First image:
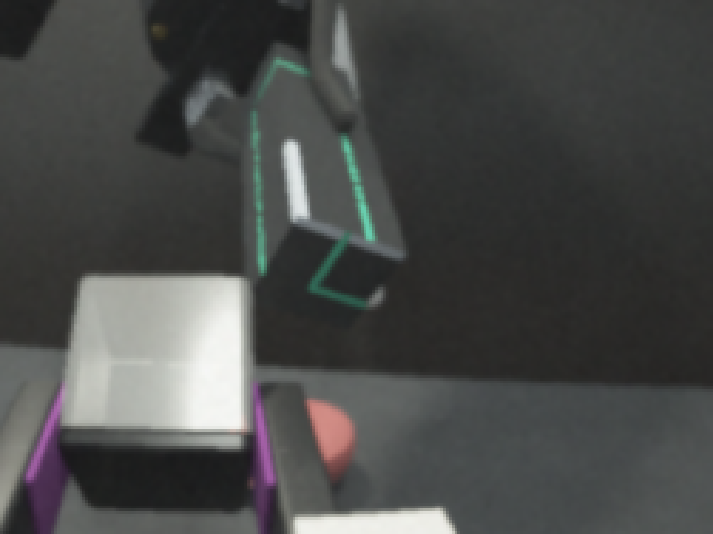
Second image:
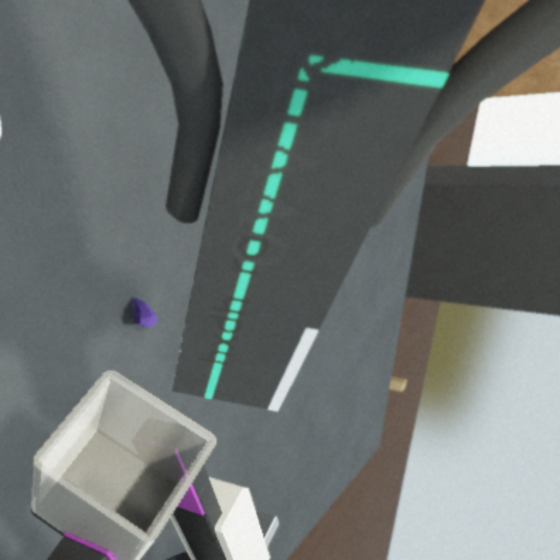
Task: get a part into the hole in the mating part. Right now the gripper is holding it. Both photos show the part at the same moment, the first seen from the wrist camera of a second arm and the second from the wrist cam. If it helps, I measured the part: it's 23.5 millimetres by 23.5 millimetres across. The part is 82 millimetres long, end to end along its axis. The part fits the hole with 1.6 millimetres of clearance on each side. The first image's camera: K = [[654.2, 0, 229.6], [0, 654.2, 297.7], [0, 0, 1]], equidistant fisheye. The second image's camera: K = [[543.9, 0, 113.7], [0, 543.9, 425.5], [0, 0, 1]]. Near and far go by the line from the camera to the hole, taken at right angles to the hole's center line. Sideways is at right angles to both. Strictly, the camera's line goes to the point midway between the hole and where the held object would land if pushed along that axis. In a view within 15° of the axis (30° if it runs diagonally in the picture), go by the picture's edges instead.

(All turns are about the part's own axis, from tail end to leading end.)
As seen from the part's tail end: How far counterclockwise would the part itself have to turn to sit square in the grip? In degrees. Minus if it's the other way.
11
